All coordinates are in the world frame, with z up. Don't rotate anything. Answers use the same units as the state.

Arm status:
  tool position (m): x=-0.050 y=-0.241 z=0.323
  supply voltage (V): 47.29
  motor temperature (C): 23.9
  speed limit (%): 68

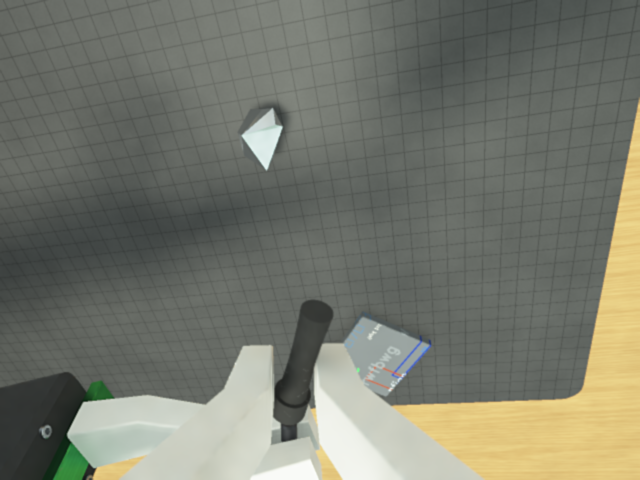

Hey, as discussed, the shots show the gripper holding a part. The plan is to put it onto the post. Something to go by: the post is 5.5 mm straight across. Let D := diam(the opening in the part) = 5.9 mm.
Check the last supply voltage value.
47.29 V

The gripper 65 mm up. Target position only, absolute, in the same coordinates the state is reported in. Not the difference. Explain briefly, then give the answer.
Now at x=-0.050 y=-0.241 z=0.323
Move by x=0.000 y=0.000 z=0.065
x: -0.050 + 0.000 = -0.050
y: -0.241 + 0.000 = -0.241
z: 0.323 + 0.065 = 0.388
So: x=-0.050 y=-0.241 z=0.388
